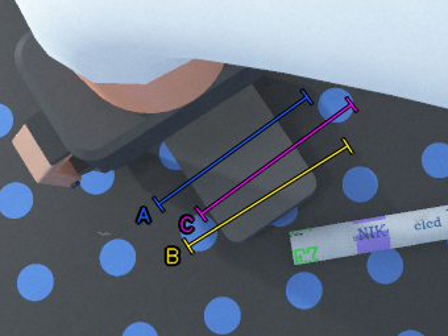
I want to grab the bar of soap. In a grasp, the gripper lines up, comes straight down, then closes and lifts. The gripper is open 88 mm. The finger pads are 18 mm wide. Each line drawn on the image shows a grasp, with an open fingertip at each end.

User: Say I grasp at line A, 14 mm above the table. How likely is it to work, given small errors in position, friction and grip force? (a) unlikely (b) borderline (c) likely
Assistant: c
